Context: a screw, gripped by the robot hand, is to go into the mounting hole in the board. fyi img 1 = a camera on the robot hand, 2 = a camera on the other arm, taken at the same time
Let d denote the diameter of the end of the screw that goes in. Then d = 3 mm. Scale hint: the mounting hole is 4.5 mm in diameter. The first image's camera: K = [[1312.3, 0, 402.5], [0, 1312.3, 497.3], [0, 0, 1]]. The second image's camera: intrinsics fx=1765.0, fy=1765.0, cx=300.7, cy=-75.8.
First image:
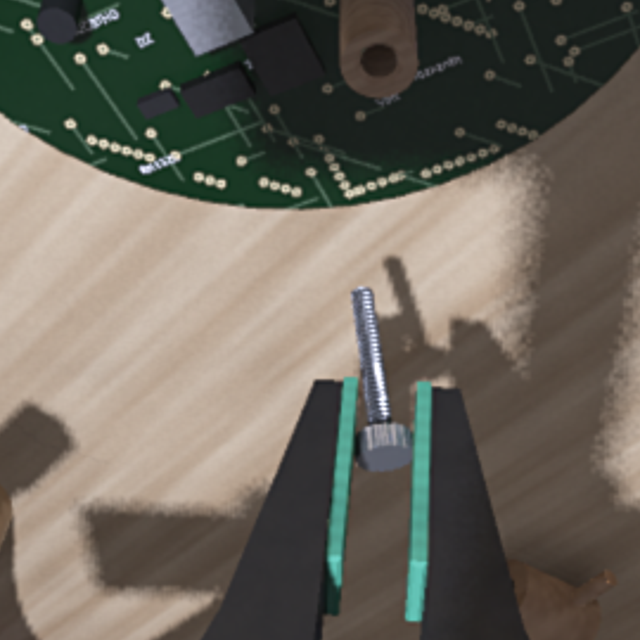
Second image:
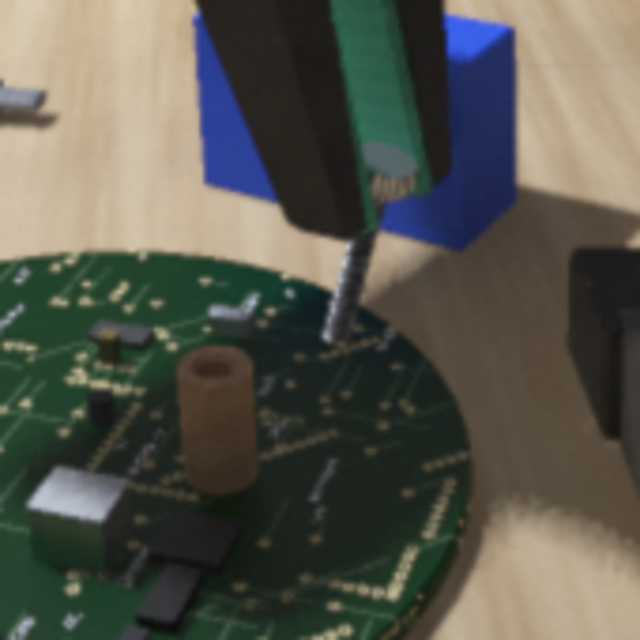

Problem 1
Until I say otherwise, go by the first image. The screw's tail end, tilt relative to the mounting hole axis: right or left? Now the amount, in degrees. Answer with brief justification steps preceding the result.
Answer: Tip at (361, 292)
20 mm back along its center line: (381, 432)
If it were straight, that would be at (364, 410)
The difference has a component of 16.6 px right
At about 8.46 px/mm, that's 16.6 / 8.46 = 2.0 mm
Its tail end leans asin(2.0 / 20) = 6° that way, so its tip points left
Answer: Right, 6°
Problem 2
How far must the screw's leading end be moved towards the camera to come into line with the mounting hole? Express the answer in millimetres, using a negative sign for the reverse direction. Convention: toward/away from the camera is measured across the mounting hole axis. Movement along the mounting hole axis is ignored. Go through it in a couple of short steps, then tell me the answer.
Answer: The first image: tip at (361, 292), mounting hole at (379, 64)
The second image: tip at (336, 336), mounting hole at (214, 365)
Let g be the gap along the axis, d the offset away from the first image's camera, and s the offset to the right in the first image
s ≈ -2.9 mm
In the first image it looks 27.2 mm out along the axis: 0.55 g + 0.84 d + 0.01 s = 27.2
In the second image it looks 2.0 mm out along the axis: 0.84 g - 0.39 d + 0.37 s = 2.0
Solving: g = 14.3 mm, d = 23.0 mm
Answer: 23.0
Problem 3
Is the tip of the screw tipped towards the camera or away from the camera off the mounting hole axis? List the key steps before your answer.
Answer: Tip at (361, 292)
20 mm back along its center line: (381, 432)
If it were straight, that would be at (364, 410)
The difference has a component of 27.9 px away from the camera
At about 5.64 px/mm, that's 27.9 / 5.64 = 4.9 mm
Its tail end leans asin(4.9 / 20) = 14° that way, so its tip points towards the camera
Answer: Towards
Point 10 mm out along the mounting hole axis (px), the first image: (381, 115)
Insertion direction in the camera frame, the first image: [-0.03, -0.78, 0.62]
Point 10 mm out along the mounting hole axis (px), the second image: (209, 294)
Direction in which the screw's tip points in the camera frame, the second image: [-0.21, 0.89, 0.40]
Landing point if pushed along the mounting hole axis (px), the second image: (341, 446)
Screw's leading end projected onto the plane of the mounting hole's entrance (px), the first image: (360, 218)
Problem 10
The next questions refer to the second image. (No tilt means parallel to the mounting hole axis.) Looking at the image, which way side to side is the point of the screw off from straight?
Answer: Left
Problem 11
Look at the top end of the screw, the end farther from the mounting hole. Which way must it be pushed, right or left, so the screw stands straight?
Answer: Left
